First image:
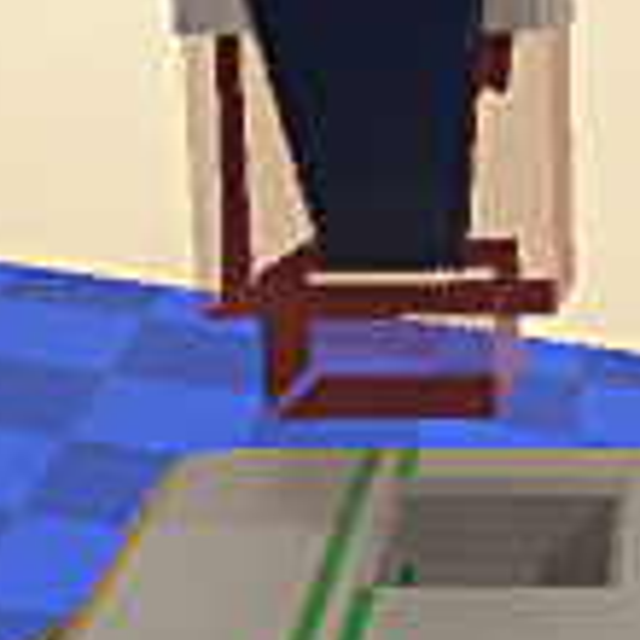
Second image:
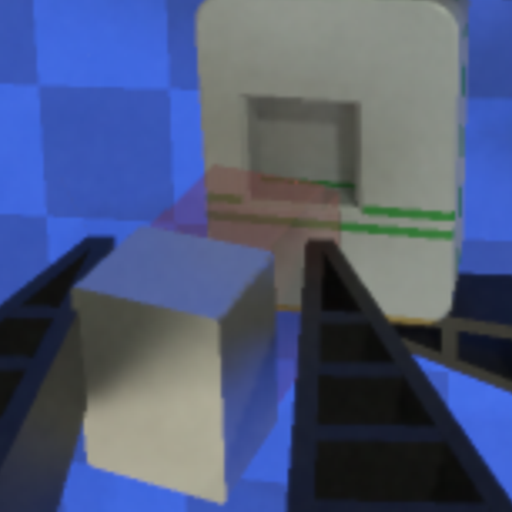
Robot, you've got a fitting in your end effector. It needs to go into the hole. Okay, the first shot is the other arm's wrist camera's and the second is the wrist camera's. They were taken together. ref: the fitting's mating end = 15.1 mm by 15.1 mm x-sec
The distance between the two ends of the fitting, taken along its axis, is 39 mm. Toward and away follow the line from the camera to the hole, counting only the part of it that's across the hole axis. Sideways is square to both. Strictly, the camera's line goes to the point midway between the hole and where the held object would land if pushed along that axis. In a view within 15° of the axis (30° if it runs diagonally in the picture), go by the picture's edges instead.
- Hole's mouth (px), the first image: (497,529)
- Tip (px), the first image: (400,396)
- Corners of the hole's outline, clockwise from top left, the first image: (400,482), (615,482), (606,581), (367,581)
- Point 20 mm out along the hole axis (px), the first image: (487,258)
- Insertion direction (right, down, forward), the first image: [0.00, 0.94, 0.35]
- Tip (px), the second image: (289,228)
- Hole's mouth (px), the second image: (300,155)
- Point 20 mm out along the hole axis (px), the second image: (266,220)
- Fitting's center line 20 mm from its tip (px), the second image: (226,304)
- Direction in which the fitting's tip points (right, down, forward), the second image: [0.37, -0.35, 0.86]
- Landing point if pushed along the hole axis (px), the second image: (305,195)
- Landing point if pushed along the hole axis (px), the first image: (407,532)
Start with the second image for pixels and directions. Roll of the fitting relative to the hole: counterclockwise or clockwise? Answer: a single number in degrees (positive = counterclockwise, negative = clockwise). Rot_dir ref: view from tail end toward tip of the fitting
-1
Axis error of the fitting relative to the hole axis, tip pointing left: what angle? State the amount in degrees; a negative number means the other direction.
-8
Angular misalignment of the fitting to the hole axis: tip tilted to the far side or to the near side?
Near side
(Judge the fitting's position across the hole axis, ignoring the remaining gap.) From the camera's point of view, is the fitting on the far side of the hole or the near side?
The far side
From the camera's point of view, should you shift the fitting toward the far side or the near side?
The near side
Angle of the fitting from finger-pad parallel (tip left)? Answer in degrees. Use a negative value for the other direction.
-20
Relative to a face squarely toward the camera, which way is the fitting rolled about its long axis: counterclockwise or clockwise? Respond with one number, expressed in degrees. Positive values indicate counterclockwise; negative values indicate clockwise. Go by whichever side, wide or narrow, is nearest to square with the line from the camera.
35
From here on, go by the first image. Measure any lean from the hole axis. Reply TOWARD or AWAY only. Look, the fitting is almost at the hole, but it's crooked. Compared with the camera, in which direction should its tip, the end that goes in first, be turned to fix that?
AWAY
